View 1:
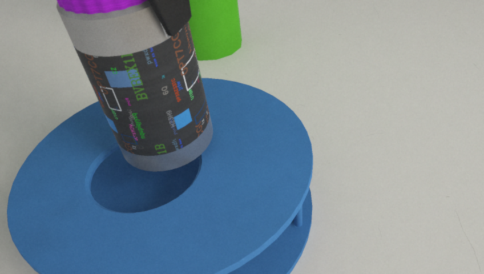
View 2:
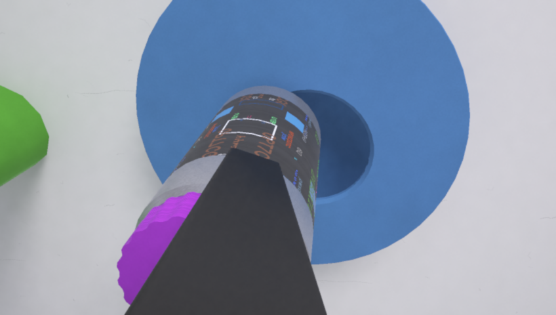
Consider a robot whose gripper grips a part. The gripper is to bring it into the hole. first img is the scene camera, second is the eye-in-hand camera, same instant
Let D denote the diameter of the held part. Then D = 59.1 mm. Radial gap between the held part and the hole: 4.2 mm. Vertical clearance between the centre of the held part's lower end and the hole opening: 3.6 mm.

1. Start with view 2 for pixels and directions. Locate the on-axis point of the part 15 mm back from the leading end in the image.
(263, 147)
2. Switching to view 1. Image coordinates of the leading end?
(168, 139)
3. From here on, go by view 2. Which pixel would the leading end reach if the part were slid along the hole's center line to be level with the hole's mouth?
(269, 133)
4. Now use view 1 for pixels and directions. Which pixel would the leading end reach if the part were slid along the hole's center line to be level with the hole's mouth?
(169, 143)
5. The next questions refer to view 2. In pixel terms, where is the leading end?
(267, 136)
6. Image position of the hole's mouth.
(309, 151)
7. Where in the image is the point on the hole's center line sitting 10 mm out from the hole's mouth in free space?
(306, 159)
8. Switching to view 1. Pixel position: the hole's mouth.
(144, 167)
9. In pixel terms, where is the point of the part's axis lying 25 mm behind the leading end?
(158, 109)
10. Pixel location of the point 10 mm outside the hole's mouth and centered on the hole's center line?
(139, 155)
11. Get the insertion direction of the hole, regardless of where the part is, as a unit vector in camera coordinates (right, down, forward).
[0.10, 0.77, 0.63]
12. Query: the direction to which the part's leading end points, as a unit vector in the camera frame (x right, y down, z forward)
[0.12, 0.73, 0.68]
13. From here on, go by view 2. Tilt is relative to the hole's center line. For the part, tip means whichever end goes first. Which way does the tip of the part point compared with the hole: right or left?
Left
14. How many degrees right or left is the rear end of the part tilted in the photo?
4° right.
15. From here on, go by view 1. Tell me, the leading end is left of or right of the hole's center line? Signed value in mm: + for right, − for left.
19
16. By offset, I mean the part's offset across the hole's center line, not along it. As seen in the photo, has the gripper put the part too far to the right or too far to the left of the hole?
It has put it too far to the right.
